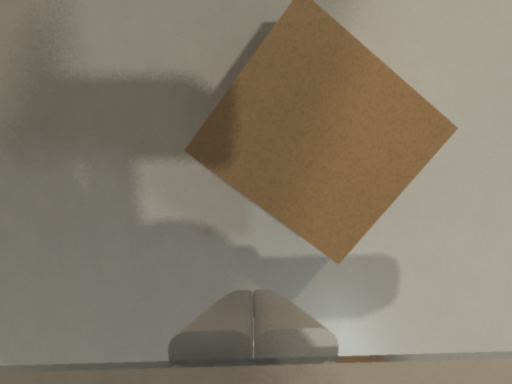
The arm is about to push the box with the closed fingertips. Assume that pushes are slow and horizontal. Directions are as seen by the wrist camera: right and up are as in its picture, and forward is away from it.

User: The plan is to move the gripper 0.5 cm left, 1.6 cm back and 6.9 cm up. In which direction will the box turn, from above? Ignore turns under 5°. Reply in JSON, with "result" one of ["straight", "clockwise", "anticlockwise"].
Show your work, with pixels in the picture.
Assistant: The push goes from (252, 297) to (235, 97).
In the picture, it goes mostly up.
The center of mass is at (311, 135).
The push's line passes left of the center of mass.
Pushing up, left of the center of mass, turns it clockwise.
Answer: {"result": "clockwise"}

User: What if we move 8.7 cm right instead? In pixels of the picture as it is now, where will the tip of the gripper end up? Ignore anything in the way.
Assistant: (487, 297)

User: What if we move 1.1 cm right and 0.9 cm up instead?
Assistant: (281, 273)
